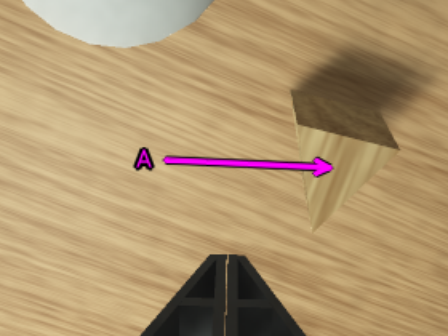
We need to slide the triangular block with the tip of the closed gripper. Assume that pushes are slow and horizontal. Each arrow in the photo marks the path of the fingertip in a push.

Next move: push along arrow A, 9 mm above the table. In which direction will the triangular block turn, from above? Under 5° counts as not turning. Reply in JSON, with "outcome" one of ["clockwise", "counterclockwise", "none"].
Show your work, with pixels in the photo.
The push goes from (166, 160) to (329, 167).
In the photo, it goes mostly right.
The center of mass is at (330, 149). Projected to the push's height, it's at (327, 141).
The push's line passes below the center of mass.
Pushing right, below the center of mass, turns it counterclockwise.
Answer: {"outcome": "counterclockwise"}
